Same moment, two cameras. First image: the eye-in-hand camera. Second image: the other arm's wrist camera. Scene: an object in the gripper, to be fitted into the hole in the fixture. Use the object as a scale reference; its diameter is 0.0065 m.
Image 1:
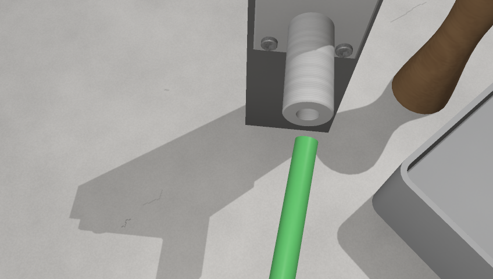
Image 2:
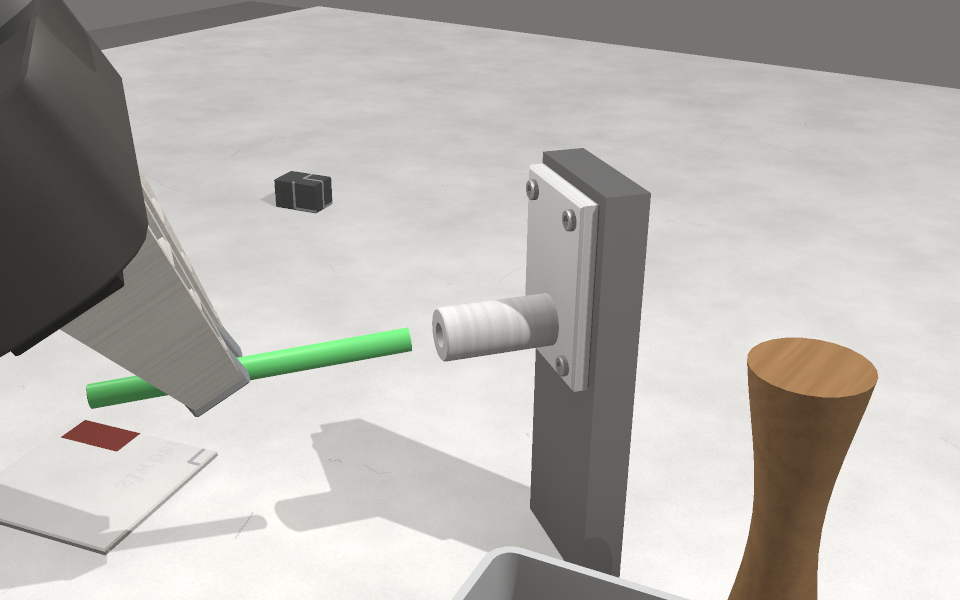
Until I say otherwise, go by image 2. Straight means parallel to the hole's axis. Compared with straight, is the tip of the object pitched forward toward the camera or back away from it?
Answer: The tip is pitched forward toward the camera.
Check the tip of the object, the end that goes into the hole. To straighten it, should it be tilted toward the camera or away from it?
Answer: Away from it
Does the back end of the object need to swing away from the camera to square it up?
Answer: No
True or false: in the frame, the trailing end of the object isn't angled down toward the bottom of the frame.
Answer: False
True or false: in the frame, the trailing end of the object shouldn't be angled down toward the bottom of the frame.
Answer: True
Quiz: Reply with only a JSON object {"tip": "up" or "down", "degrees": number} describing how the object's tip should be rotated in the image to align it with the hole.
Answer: {"tip": "down", "degrees": 2}
